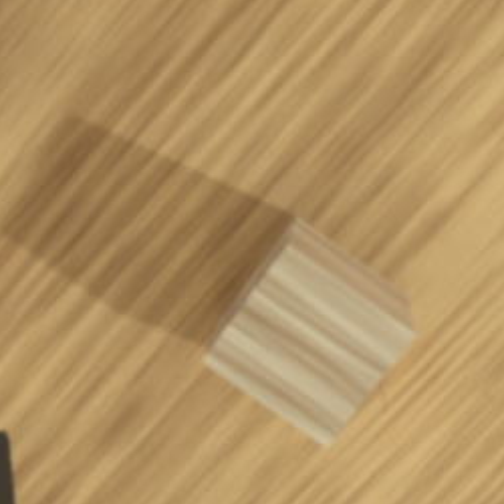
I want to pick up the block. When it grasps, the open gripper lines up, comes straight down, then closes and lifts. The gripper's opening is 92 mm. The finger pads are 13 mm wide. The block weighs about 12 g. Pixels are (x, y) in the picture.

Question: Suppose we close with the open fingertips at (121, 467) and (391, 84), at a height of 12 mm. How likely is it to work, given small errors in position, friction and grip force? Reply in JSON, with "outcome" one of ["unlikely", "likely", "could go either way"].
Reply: {"outcome": "likely"}
